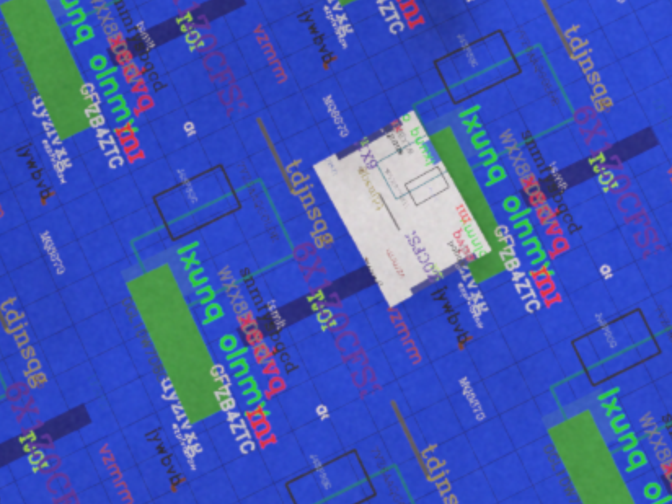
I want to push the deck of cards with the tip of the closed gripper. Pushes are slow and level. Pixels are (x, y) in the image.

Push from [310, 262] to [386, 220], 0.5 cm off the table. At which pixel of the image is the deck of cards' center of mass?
[403, 208]

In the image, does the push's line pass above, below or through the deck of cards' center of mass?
Through it

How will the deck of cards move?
It slides along with almost no turn.
